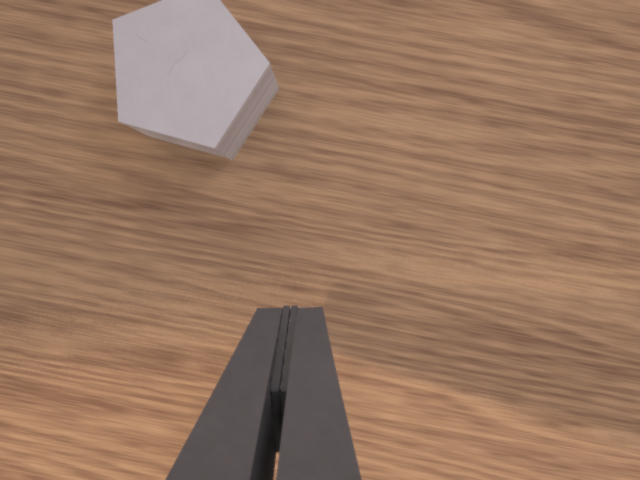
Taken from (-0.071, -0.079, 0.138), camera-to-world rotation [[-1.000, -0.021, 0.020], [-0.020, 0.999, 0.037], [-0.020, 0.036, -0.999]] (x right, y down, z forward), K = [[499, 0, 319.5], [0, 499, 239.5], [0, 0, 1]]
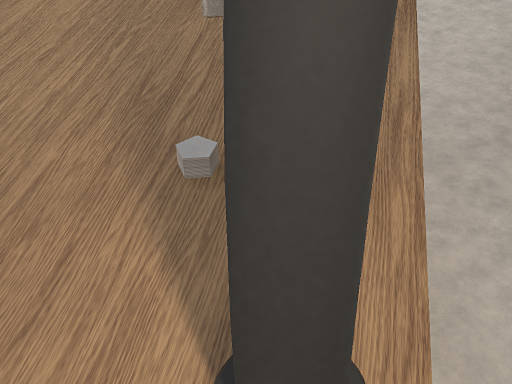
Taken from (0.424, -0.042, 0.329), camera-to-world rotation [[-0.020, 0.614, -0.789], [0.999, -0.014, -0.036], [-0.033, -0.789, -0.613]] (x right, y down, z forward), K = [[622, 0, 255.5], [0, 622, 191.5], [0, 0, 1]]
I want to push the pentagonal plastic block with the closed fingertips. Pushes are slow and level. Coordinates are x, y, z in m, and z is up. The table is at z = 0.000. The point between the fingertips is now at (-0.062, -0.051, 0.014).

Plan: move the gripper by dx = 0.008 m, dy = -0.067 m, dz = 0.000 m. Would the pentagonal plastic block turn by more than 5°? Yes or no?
Yes

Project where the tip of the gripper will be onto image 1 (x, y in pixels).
(264, 61)

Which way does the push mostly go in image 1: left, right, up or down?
up

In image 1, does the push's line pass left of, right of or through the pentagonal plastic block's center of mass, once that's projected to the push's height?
Right of it

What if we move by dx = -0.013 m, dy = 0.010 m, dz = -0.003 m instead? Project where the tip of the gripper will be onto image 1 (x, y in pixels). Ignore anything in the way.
(341, 369)
